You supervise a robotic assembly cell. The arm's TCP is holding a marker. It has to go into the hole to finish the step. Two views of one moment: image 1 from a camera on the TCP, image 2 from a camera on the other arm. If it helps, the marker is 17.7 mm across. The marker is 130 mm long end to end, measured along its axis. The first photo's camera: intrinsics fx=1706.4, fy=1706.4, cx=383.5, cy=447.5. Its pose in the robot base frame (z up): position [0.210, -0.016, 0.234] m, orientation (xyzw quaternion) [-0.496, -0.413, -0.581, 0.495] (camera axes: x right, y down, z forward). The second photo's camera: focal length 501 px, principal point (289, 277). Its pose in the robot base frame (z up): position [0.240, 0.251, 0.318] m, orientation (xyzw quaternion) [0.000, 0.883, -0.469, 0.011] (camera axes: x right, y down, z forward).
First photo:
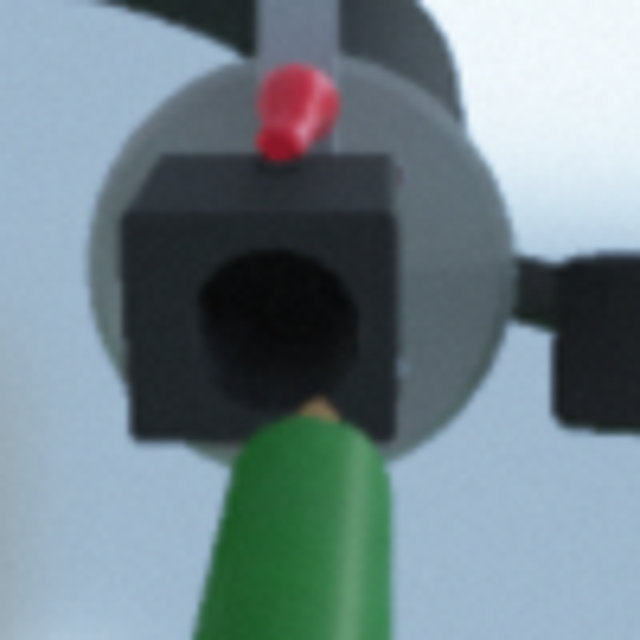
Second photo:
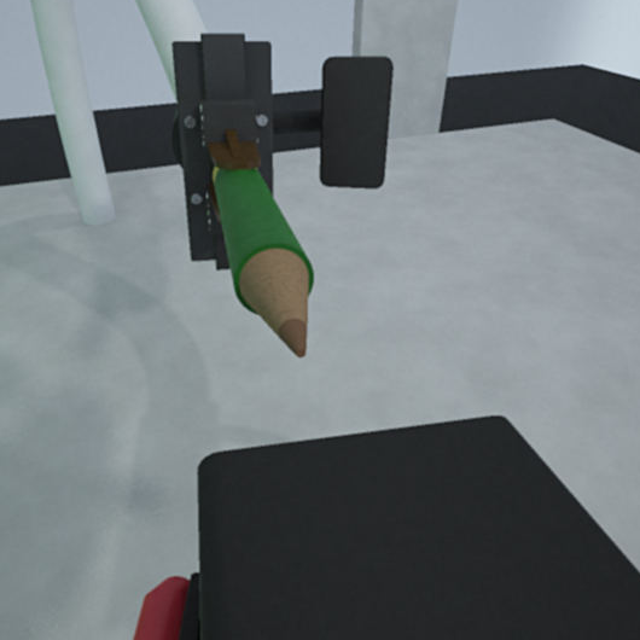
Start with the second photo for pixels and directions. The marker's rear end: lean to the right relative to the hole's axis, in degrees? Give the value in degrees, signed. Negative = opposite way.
0

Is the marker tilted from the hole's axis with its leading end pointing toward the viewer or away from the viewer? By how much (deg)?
0°

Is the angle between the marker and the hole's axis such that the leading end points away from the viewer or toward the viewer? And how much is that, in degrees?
0°

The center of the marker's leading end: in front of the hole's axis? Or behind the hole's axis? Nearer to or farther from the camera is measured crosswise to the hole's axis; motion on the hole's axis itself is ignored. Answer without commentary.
In front
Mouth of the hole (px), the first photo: (275, 332)
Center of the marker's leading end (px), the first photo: (319, 405)
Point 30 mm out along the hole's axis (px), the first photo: (260, 403)
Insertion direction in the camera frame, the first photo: [0.00, -0.35, 0.94]
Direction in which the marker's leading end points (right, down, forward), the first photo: [0.00, -0.35, 0.94]
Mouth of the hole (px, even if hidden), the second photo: (353, 538)
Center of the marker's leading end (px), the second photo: (301, 353)
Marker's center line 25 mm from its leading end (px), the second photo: (277, 288)
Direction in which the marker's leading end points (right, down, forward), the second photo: [0.18, 0.41, -0.89]
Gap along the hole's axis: 29.5 mm
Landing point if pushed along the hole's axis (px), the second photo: (353, 495)
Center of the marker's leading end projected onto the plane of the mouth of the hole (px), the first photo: (326, 335)
